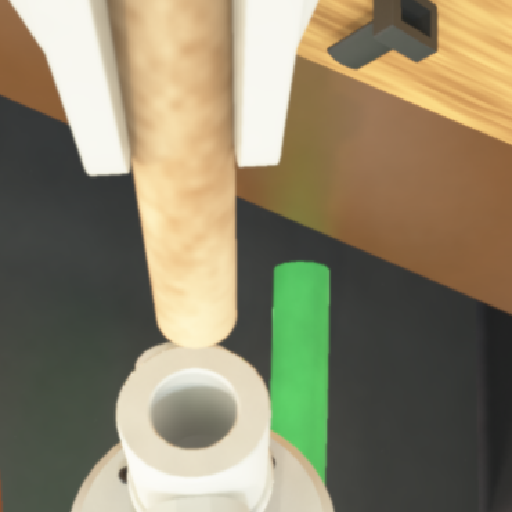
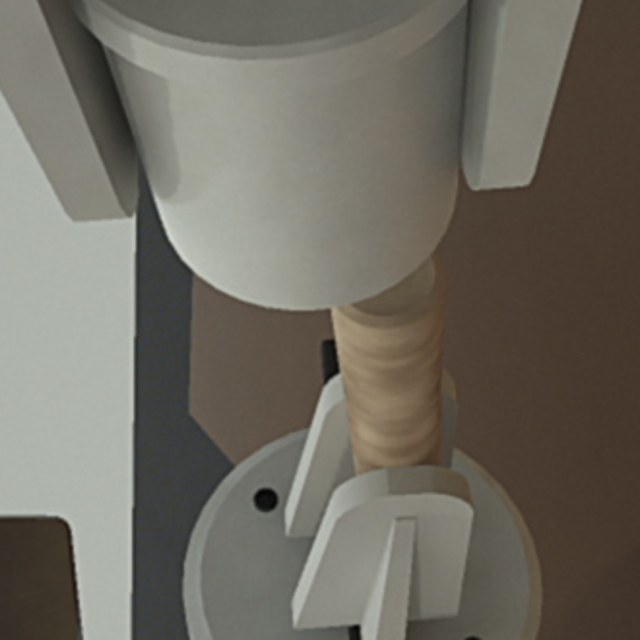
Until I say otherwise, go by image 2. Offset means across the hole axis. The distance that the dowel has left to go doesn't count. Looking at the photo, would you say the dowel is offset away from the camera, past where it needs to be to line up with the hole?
Yes
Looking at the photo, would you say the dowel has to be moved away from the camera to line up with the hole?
No
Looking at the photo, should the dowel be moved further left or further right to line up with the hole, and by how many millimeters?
Further left, 7.1 mm
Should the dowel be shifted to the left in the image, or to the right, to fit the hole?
It should be shifted to the left.
